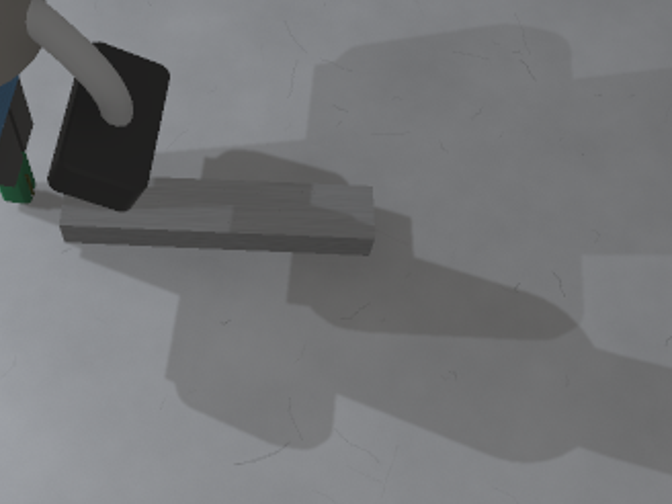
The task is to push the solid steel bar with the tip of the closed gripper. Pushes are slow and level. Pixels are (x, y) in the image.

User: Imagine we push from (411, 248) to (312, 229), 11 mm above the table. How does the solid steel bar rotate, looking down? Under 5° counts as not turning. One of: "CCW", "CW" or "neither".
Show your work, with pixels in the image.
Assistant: In the image, it goes mostly left.
The center of mass is at (217, 214).
The push's line passes through the center of mass.
Pushing left, through the center of mass, slides it with almost no turn.
Answer: neither
